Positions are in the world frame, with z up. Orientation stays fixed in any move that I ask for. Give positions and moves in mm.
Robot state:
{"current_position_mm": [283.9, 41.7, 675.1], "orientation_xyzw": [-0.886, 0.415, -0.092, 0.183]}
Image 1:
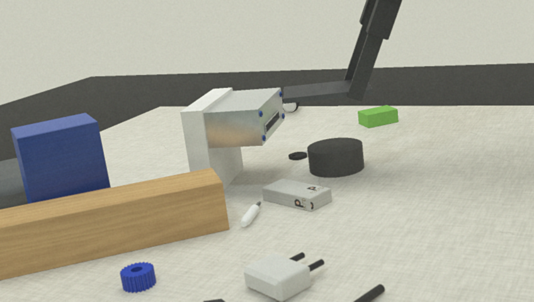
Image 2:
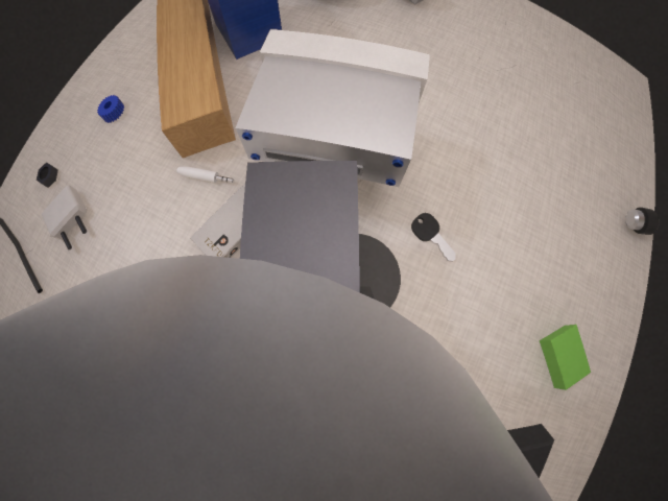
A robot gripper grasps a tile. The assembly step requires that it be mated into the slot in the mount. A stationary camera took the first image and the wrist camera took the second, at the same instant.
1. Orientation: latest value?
[-0.886, 0.415, -0.092, 0.183]
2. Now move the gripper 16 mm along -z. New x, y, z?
[283.9, 41.7, 659.1]
